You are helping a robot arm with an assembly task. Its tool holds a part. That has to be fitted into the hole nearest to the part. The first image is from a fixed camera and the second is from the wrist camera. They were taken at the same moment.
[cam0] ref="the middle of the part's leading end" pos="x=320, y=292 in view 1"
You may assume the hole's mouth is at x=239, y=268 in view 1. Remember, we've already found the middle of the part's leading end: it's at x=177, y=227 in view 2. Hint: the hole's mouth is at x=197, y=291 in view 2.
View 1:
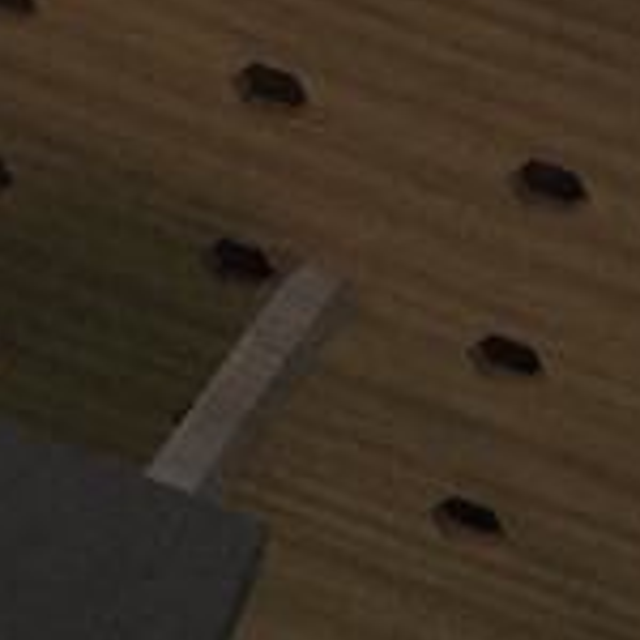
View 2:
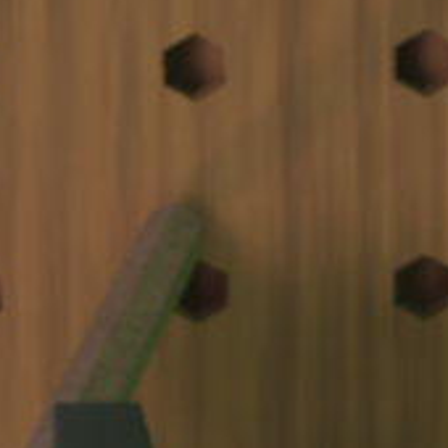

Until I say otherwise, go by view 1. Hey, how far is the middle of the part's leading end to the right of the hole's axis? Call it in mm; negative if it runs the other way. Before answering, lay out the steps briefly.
Tip at x=320, y=292, hole at x=239, y=268
Gap along the axis ≈ 0.8 mm
Pushed straight in, it lands at x=324, y=283
Its miss has a component of 83.3 px to the right
Scale that way ≈ 16.18 px/mm
Offset = 83.3 / 16.18 = 5.1 mm
Final answer: 5.1
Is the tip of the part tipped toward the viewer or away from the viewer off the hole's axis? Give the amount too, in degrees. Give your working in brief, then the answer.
Tip at x=320, y=292
20 mm back along its center line: x=204, y=456
If it were straight, that would be at x=212, y=540
The difference has a component of 58.3 px toward the viewer
At about 10.03 px/mm, that's 58.3 / 10.03 = 5.8 mm
Its back end leans asin(5.8 / 20) = 17° that way, so its tip points away from the viewer
Final answer: 17° away
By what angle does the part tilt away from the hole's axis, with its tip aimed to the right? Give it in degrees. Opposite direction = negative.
7
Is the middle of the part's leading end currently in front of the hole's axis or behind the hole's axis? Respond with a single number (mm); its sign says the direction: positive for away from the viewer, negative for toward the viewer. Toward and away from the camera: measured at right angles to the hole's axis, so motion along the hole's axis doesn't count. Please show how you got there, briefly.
View 1: tip at x=320, y=292, hole at x=239, y=268
View 2: tip at x=177, y=227, hole at x=197, y=291
Let g be the gap along the axis, d the offset away from view 1's camera, and s the offset to the right in view 1
s ≈ 5.1 mm
In view 1 it looks -0.8 mm out along the axis: 0.79 g + 0.61 d - 0.01 s = -0.8
In view 2 it looks -0.8 mm across the axis (right is positive): 0.96 d + 0.27 s = -0.8
Solving: g = 0.8 mm, d = -2.3 mm
Final answer: -2.3
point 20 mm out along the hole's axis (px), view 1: x=129, y=513
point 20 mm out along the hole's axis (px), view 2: x=218, y=432
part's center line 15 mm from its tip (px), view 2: x=122, y=337
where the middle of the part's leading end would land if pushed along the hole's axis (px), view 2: x=176, y=223
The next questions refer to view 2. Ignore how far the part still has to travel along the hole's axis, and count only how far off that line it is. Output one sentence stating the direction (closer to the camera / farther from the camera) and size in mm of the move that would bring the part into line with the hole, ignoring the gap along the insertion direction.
Move it 5.5 mm farther from the camera.
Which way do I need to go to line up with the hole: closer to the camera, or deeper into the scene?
Deeper into the scene.
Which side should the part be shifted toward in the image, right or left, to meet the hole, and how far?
Right, 0.8 mm
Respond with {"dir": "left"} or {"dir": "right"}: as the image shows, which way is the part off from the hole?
{"dir": "left"}
